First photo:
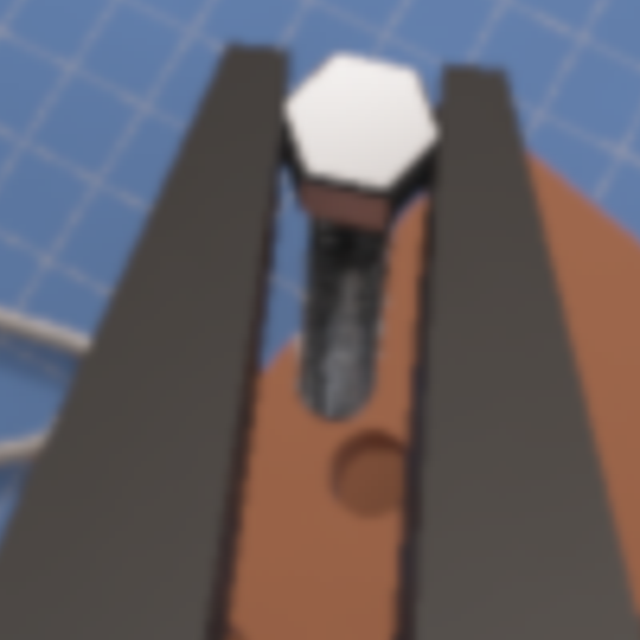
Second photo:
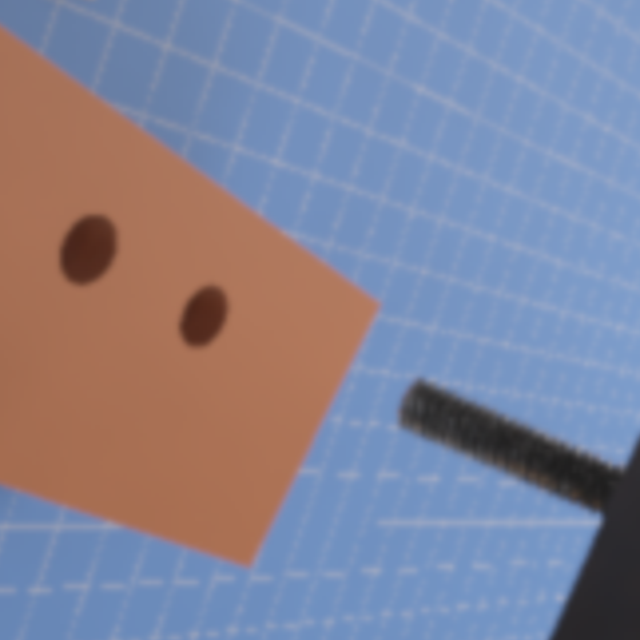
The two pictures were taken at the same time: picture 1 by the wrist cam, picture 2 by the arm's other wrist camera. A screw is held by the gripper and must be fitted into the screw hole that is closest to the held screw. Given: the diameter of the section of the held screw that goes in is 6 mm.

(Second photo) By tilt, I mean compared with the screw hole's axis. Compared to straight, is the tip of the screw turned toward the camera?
Yes

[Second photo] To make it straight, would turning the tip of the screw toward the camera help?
No

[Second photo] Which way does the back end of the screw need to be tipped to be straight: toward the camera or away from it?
The back end needs to be tipped toward the camera.
